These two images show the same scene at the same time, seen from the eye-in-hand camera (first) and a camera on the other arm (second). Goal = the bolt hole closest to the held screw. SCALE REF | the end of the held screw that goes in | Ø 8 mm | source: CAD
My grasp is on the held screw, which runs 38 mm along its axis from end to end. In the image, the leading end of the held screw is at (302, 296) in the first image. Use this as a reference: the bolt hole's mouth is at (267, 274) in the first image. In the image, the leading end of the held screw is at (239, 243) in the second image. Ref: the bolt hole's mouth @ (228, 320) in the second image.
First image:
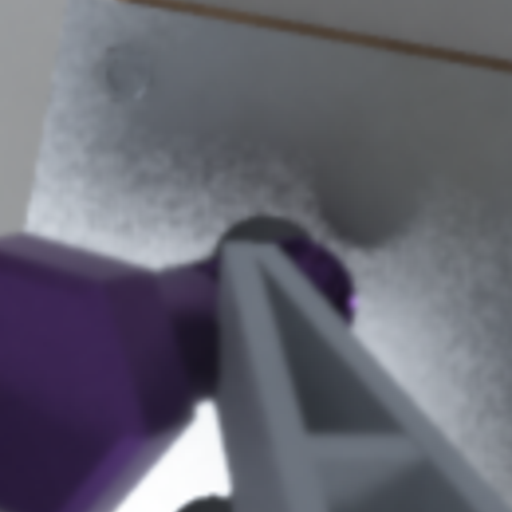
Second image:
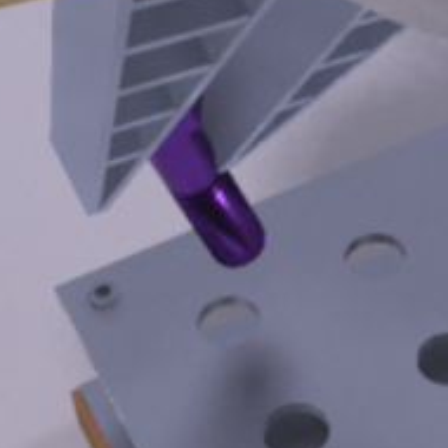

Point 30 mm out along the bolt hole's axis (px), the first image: (215, 341)
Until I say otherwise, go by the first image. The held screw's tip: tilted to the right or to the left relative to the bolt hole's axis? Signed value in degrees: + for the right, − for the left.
17
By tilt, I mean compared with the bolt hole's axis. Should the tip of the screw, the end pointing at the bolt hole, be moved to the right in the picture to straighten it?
No
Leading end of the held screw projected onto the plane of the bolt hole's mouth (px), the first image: (315, 272)
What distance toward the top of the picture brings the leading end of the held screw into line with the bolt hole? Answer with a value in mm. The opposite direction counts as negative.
-0.3
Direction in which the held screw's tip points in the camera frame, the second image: [0.27, 0.61, 0.75]
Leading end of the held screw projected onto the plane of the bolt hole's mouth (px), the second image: (248, 306)
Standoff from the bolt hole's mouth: 12.9 mm
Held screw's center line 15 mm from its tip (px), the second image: (201, 184)
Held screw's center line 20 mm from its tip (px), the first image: (172, 339)
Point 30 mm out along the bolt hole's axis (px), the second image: (205, 168)
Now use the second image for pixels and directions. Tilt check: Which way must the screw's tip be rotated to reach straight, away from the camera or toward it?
The tip must be rotated 8° toward the camera.
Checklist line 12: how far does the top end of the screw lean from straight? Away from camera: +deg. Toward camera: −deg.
-8°
